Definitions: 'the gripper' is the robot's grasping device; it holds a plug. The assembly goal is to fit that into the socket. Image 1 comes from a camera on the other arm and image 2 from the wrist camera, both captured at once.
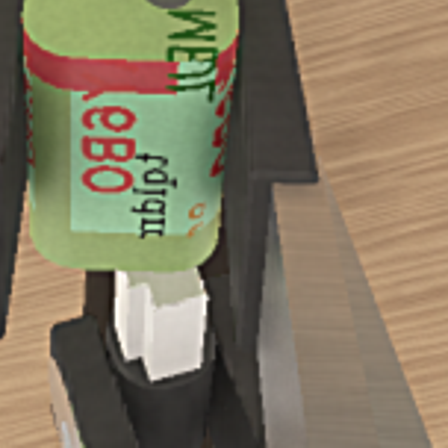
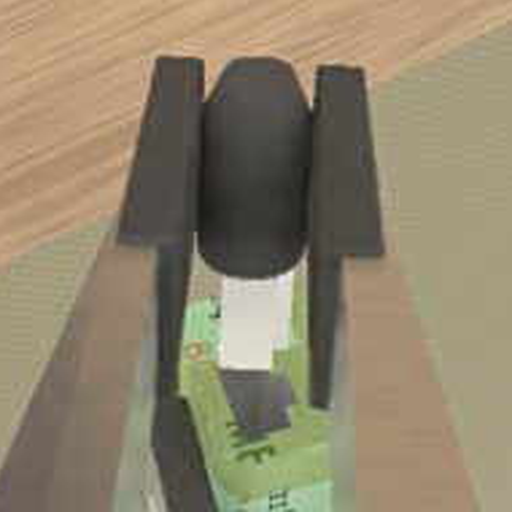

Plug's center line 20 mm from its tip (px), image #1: (159, 355)
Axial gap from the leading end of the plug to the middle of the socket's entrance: 11.5 mm
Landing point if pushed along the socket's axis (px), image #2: (242, 399)
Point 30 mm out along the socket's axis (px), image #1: (148, 349)
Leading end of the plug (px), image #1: (166, 260)
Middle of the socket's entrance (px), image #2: (253, 397)
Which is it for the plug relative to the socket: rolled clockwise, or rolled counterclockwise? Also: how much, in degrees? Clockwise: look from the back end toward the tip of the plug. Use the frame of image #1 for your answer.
17.7 degrees clockwise
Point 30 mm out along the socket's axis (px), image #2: (263, 219)
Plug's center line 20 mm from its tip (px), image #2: (252, 211)
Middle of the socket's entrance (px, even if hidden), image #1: (156, 198)
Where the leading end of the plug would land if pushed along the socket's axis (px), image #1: (169, 198)
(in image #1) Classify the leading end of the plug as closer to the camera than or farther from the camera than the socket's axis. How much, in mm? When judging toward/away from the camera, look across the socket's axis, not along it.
0.2 mm farther
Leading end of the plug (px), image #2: (245, 334)
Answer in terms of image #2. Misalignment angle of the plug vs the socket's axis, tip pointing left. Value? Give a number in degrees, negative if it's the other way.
0.0
